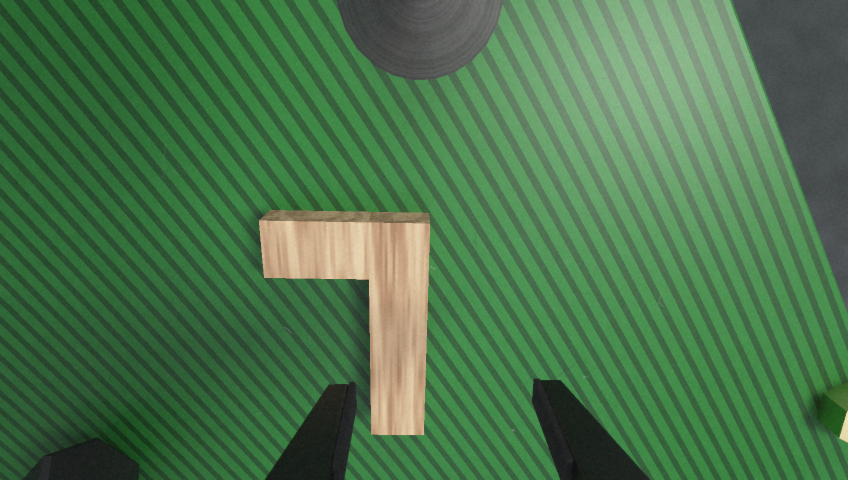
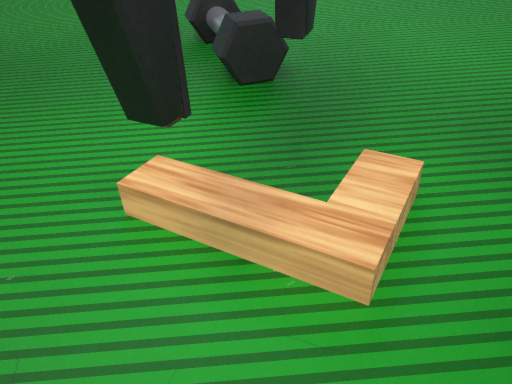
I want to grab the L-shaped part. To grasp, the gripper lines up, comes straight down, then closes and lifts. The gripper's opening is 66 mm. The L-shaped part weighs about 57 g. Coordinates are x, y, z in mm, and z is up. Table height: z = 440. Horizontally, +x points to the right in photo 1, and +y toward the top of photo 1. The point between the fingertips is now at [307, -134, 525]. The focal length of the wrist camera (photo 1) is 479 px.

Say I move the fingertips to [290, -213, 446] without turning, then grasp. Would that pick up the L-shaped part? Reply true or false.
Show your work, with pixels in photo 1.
Open fingertips: [348, 423] and [461, 421]
Their height above the table: 6 mm
Way in: clear.
The fingers overlap it by 12 mm from their tips.
Width at the pads: 28 mm
Once gripped, the pads press on it head-on.
Weight: about 57 g
Center of mass: [376, 304], 76 mm horizontally from the middle of where it's gripped
The pads can hold that.
Answer: true

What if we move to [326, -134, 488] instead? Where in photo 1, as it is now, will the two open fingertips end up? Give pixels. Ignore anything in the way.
[409, 341] and [555, 338]

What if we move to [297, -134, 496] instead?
[342, 352] and [495, 349]
